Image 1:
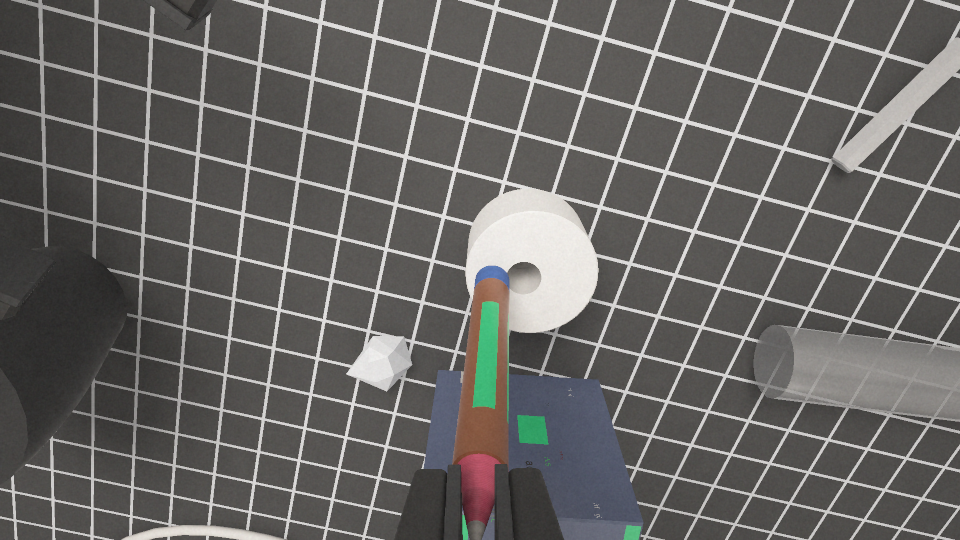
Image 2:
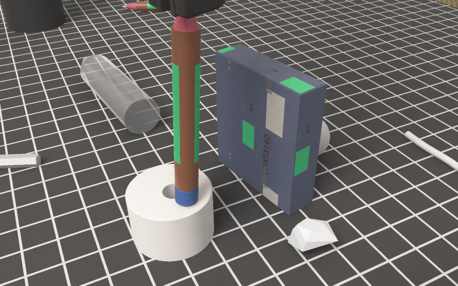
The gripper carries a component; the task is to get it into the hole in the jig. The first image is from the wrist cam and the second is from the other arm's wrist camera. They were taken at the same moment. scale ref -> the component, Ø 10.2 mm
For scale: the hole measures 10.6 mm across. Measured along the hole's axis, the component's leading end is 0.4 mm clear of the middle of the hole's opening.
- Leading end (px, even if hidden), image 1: [492, 279]
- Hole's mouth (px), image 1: [523, 278]
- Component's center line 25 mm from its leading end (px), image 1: [489, 321]
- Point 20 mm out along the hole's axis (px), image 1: [527, 307]
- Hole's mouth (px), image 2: [173, 191]
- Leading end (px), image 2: [186, 200]
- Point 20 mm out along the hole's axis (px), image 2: [170, 155]
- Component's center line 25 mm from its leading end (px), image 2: [186, 154]
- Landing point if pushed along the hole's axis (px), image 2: [186, 201]
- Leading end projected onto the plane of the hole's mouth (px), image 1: [492, 278]
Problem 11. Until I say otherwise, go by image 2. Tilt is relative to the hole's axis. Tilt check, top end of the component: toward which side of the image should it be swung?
Left
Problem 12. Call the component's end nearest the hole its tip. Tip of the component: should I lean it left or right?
Right.
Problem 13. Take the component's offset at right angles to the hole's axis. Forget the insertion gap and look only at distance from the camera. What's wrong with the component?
Too close to the camera.
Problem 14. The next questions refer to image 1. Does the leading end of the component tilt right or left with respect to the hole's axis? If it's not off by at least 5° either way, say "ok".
ok
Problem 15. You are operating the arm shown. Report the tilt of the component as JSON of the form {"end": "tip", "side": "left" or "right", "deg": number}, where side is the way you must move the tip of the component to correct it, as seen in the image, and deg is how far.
{"end": "tip", "side": "left", "deg": 2}
